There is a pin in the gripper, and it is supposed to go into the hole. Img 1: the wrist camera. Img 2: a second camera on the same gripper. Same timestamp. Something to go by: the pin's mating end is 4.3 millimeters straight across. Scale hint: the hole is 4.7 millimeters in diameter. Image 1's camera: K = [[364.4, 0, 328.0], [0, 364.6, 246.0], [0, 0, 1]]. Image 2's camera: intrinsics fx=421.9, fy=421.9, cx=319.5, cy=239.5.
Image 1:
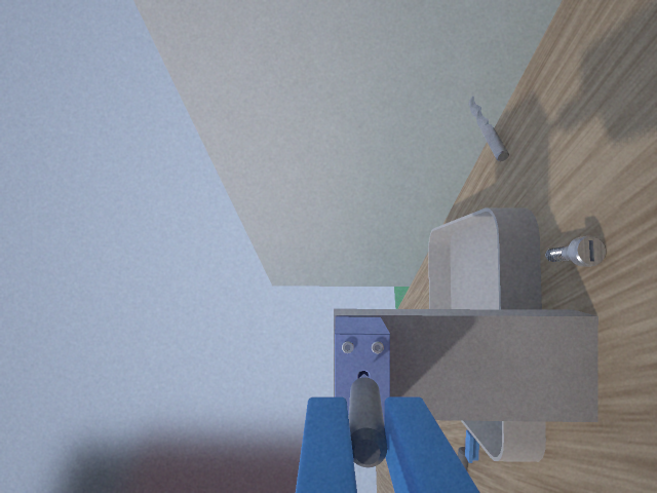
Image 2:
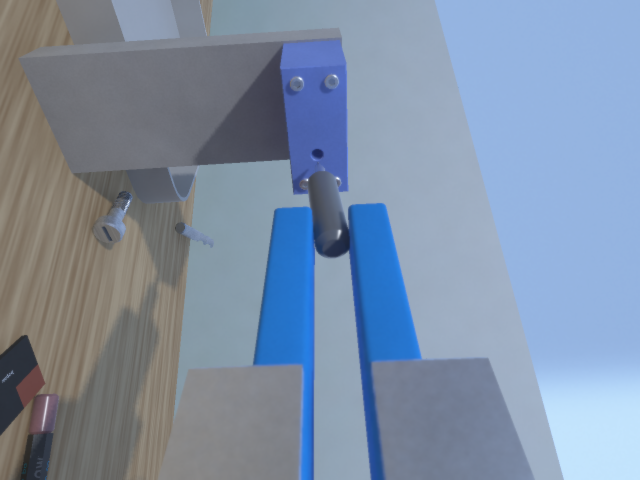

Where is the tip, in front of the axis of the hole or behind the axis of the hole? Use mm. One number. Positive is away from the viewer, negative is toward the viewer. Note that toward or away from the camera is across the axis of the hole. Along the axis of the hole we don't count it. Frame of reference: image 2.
2
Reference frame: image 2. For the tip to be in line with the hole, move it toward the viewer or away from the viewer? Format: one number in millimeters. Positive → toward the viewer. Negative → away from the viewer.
2
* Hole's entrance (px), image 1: (363, 376)
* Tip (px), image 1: (364, 374)
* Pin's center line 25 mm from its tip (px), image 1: (365, 401)
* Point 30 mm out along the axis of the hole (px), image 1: (369, 408)
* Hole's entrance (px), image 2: (317, 154)
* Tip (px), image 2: (317, 162)
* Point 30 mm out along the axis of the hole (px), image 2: (319, 194)
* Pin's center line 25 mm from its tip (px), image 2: (323, 195)
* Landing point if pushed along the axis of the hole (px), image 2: (317, 159)
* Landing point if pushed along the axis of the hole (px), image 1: (363, 372)
